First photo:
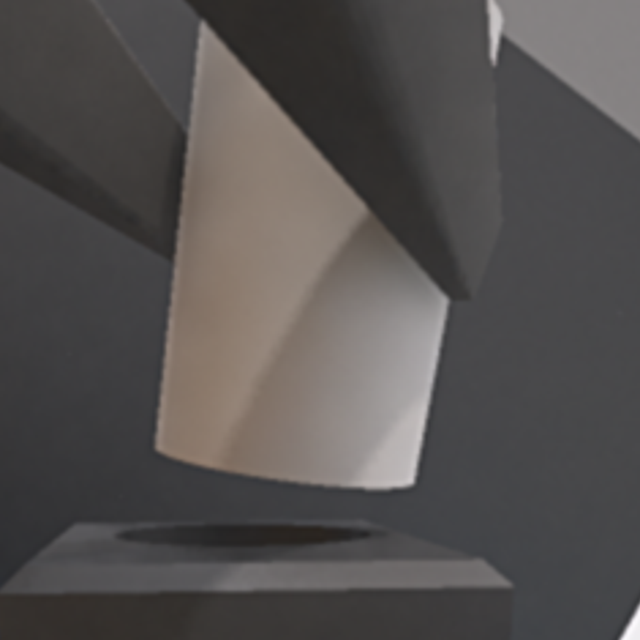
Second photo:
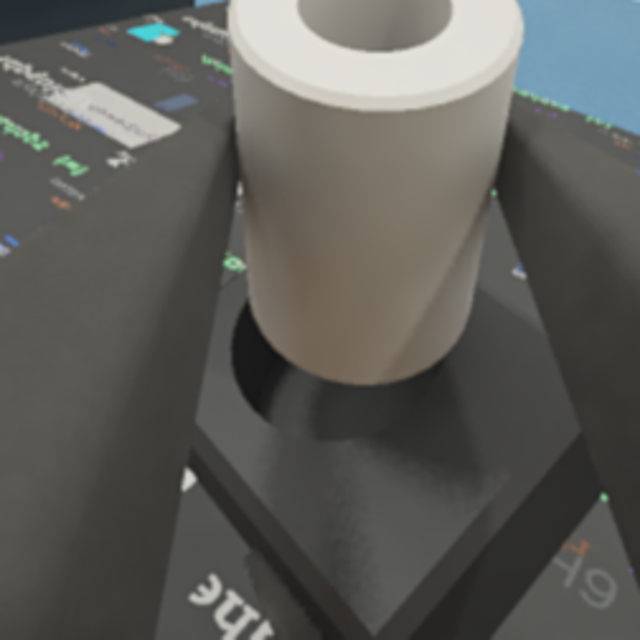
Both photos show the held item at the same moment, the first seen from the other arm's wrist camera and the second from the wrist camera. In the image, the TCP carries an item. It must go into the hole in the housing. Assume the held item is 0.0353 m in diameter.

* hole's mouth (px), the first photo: (241, 533)
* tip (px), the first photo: (283, 462)
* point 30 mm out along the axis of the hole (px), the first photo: (241, 310)
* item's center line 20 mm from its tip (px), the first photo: (306, 308)
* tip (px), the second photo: (359, 280)
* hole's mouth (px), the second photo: (336, 333)
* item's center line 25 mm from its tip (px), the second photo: (365, 172)
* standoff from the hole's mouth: 9.8 mm
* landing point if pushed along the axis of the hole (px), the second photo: (368, 316)
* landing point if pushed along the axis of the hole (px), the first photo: (282, 534)

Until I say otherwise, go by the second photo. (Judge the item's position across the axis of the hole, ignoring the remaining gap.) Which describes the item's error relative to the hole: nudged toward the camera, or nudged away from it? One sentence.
It's nudged away from the camera.

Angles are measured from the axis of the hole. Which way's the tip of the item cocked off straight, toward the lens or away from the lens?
Away

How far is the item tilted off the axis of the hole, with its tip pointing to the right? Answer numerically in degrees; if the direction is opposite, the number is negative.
-10

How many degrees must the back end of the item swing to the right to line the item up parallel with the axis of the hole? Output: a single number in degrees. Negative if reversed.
-10

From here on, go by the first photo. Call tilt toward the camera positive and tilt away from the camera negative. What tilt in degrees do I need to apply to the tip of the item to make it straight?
+6°
